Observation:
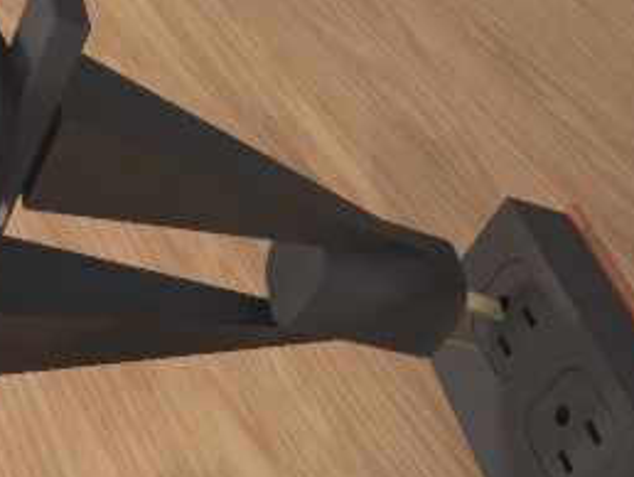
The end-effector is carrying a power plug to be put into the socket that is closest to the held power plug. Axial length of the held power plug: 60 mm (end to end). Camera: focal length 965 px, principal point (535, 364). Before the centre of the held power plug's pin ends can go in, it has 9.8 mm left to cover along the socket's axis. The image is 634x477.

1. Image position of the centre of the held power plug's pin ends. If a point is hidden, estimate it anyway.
(484, 312)

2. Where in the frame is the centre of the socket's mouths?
(509, 318)

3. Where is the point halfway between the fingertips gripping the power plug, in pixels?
(388, 290)

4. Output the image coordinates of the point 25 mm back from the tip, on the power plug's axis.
(411, 292)

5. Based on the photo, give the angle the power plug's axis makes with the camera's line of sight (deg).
55

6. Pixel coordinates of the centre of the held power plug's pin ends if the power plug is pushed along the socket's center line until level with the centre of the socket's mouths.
(509, 317)

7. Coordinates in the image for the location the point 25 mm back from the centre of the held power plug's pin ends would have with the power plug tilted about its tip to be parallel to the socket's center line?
(414, 299)

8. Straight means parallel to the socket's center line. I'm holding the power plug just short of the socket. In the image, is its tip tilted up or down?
Down

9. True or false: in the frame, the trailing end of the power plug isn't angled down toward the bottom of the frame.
True

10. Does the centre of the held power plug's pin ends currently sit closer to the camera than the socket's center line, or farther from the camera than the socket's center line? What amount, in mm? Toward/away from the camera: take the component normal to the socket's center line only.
0.3 mm farther

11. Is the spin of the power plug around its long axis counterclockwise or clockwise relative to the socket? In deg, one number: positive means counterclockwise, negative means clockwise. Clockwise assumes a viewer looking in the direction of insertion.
-2

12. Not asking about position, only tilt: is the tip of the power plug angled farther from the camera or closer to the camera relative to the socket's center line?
closer
